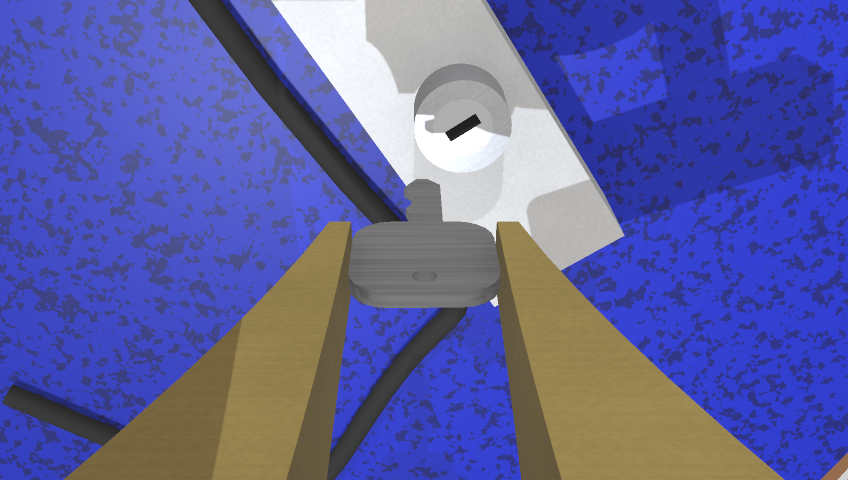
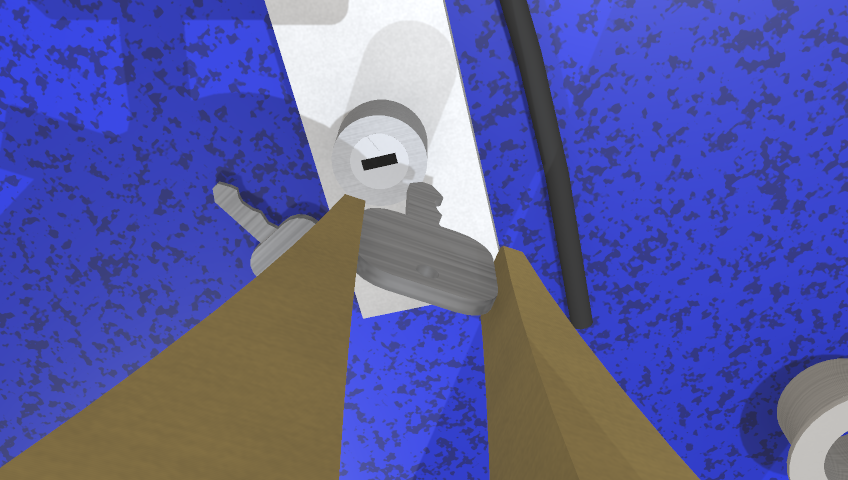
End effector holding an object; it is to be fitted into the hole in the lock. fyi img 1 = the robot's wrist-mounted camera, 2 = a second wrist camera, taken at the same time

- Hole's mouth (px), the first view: [463, 127]
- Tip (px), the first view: [421, 183]
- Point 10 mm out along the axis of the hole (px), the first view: [465, 144]
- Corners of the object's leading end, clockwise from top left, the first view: [416, 178], [427, 178], [427, 187], [416, 187]
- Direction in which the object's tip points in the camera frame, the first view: [-0.01, -0.46, 0.89]
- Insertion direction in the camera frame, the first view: [-0.01, -0.46, 0.89]
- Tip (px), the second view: [425, 187]
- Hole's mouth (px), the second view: [379, 161]
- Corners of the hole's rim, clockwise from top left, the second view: [360, 160], [395, 152], [398, 163], [363, 170]
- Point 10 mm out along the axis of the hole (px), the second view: [376, 177]
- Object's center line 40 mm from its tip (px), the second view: [424, 278]
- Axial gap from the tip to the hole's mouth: 19.2 mm
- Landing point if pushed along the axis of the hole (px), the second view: [425, 156]
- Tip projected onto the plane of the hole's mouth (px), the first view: [420, 148]
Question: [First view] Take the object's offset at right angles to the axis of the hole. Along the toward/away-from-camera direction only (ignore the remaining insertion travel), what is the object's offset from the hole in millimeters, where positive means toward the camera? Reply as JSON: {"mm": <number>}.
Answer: {"mm": -3.9}
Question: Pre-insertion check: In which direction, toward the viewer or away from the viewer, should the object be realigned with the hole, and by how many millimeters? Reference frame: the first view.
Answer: Toward the viewer, 3.9 mm
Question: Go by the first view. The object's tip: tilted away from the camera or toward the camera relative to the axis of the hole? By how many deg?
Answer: 0 degrees
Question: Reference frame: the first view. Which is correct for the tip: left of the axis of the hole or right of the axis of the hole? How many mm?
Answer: Left, 9.8 mm
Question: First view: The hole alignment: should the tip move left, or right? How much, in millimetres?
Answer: Right, 9.8 mm
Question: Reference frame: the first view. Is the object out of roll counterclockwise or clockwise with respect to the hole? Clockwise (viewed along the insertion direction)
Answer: Clockwise
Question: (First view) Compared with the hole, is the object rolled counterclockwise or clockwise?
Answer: Clockwise
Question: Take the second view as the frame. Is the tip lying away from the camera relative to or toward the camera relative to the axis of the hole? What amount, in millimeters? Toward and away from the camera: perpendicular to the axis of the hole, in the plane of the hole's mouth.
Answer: Toward, 2.3 mm
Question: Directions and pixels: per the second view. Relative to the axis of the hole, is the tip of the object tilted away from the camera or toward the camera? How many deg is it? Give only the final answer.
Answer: 0 degrees
